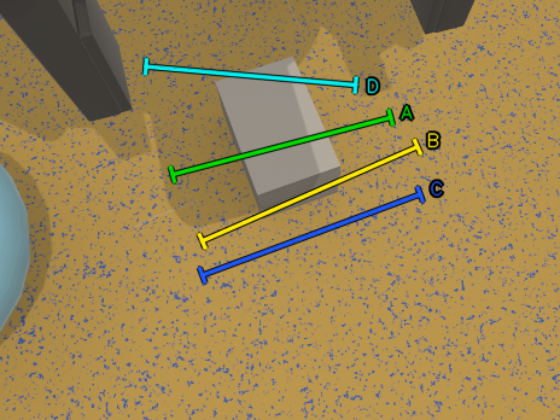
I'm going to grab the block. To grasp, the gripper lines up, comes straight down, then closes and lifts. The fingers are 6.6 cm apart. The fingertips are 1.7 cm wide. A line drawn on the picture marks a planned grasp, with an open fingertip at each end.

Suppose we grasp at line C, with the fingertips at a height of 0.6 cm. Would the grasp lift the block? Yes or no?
No
